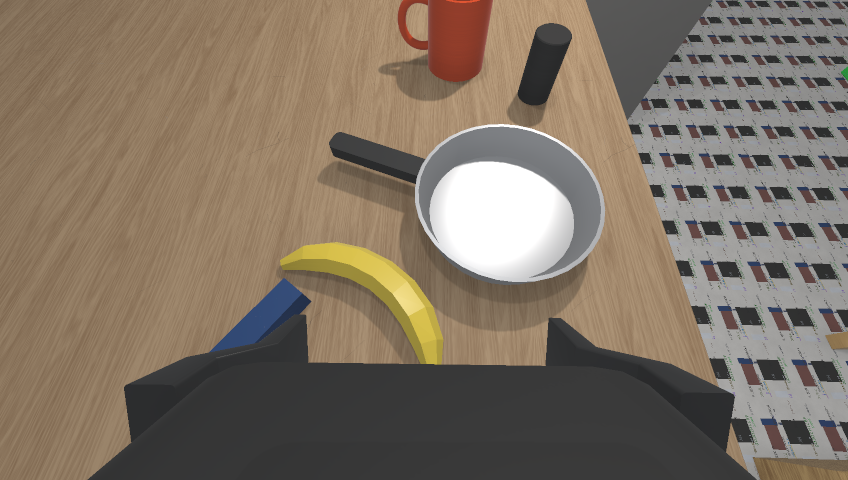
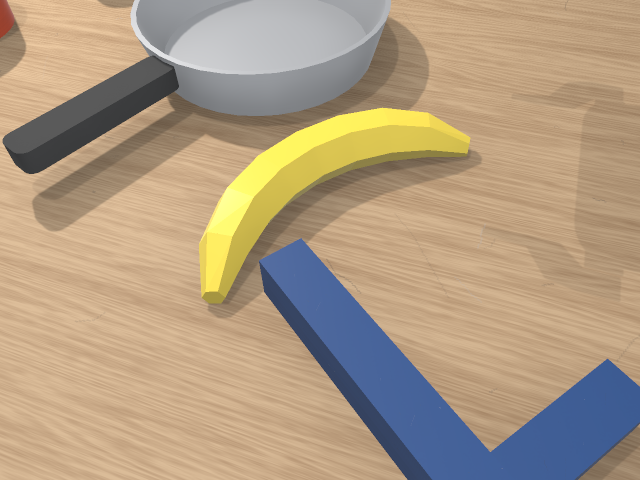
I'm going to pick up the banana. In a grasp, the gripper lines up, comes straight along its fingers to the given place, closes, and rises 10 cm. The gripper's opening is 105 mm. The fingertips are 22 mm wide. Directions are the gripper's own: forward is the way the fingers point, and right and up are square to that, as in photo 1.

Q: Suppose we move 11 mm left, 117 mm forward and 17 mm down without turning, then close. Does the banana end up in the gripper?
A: No.
